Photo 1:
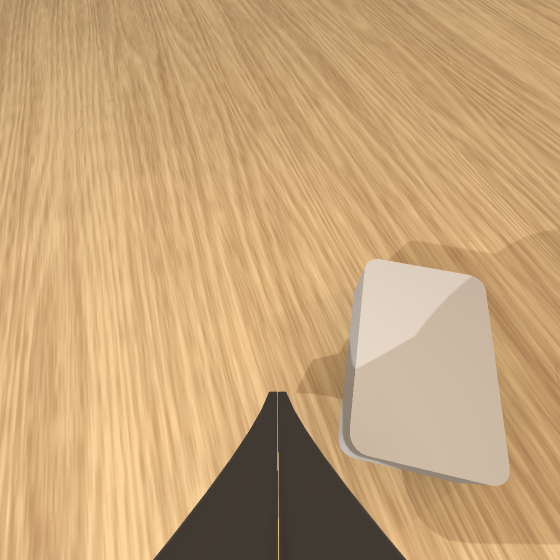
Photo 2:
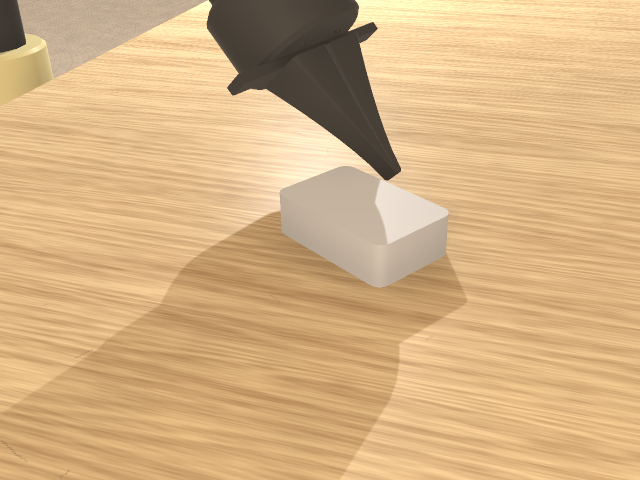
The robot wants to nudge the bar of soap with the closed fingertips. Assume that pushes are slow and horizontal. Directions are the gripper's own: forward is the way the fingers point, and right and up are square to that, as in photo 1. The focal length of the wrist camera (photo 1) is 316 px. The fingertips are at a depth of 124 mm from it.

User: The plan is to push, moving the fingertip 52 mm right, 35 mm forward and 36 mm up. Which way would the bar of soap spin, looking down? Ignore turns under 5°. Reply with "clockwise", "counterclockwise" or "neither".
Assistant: clockwise
